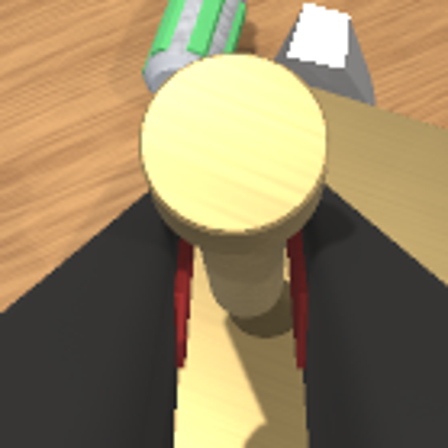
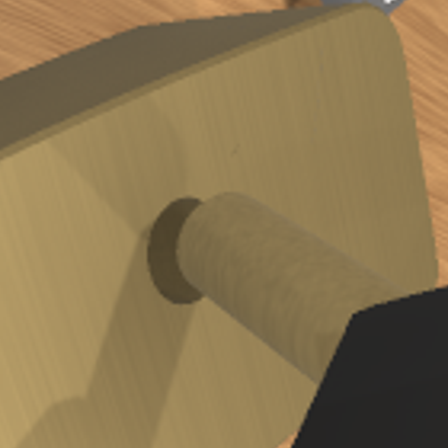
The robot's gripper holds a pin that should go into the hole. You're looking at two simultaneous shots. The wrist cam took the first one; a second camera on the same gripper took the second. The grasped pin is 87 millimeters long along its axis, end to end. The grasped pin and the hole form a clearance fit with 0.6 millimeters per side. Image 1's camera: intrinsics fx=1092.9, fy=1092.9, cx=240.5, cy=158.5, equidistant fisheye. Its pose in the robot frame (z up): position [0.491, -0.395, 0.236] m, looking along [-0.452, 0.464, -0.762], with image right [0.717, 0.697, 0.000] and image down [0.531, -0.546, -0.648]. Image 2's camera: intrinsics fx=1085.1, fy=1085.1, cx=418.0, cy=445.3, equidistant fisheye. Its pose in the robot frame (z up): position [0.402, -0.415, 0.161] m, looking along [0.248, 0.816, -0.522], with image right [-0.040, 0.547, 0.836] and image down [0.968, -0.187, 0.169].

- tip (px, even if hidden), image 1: (246,282)
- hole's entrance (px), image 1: (265,305)
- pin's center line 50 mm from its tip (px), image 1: (240,218)
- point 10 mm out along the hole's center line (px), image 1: (266,277)
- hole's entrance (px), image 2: (187,251)
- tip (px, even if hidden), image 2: (221,240)
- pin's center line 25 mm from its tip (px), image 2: (323,311)
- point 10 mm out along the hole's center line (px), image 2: (239,255)
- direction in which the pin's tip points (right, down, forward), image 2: [-0.60, -0.46, 0.66]
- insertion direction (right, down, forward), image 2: [-0.84, -0.17, 0.52]
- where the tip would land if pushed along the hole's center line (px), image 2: (170,237)
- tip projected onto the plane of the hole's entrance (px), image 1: (246,309)

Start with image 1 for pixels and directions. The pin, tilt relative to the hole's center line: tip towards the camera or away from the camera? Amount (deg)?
away, 23°

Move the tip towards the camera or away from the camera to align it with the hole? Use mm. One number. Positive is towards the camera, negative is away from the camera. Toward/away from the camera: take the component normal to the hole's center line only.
-1.0

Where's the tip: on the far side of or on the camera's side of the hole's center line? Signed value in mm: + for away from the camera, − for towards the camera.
-1.0
